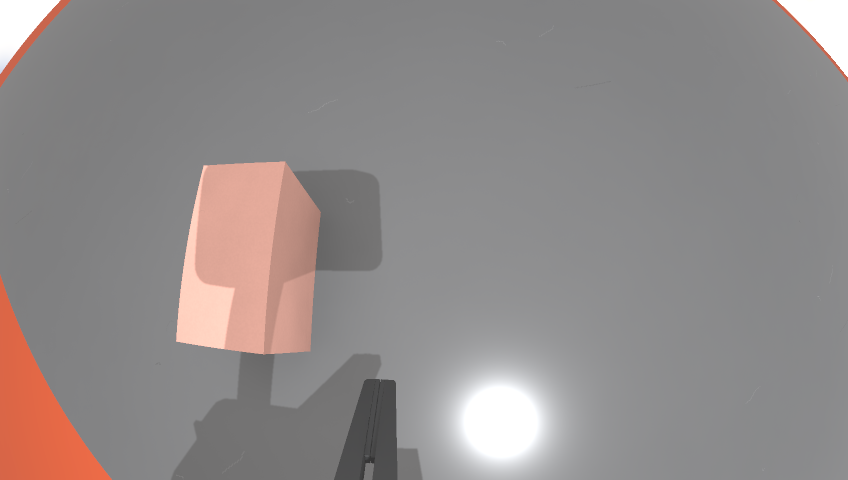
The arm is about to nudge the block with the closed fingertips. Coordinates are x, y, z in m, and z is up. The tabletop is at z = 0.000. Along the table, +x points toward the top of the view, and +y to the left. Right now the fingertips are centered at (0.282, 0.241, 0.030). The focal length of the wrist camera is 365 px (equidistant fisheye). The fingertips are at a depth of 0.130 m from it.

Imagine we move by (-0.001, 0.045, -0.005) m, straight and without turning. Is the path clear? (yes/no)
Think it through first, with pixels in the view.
Path of the gripper's tip: (380, 382) to (274, 375)
Height above the table: 0.030 m to 0.025 m
Nothing is in the way.
Answer: yes

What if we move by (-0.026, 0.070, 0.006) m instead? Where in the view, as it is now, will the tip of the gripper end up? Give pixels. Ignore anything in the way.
(211, 429)

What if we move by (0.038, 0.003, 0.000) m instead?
(373, 284)

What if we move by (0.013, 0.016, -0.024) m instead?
(349, 346)

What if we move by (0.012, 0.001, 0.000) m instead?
(376, 351)
